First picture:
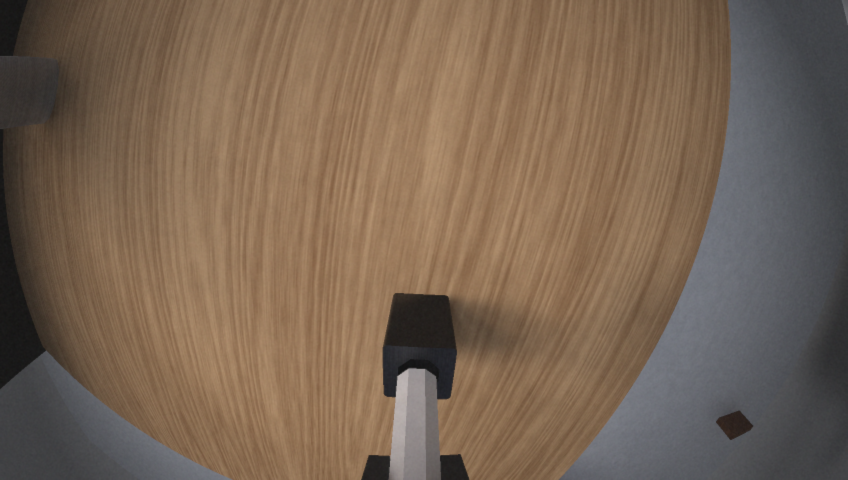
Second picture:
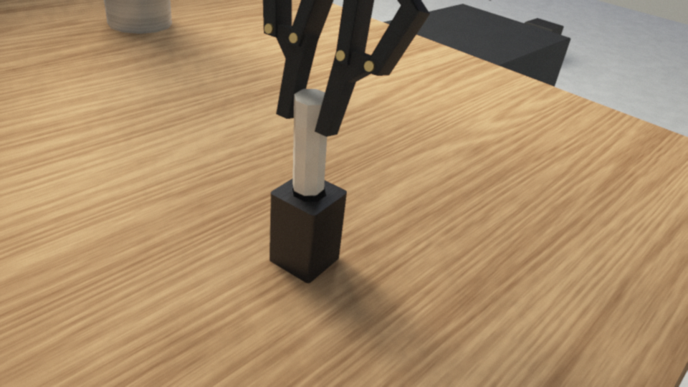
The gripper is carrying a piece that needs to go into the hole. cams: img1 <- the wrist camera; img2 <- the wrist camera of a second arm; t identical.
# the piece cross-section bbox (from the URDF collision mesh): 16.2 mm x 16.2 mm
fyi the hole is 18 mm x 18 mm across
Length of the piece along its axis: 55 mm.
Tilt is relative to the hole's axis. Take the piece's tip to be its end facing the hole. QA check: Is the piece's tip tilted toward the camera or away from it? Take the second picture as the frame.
The tip is tilted 3° away from the camera.
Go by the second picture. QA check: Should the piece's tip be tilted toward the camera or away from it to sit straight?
The tip should be tilted 3° toward the camera.
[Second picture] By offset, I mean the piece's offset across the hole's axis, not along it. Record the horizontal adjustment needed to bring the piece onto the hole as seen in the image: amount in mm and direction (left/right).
0.8 mm right
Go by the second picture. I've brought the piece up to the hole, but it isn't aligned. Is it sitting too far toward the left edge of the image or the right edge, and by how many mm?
The left edge, 0.8 mm
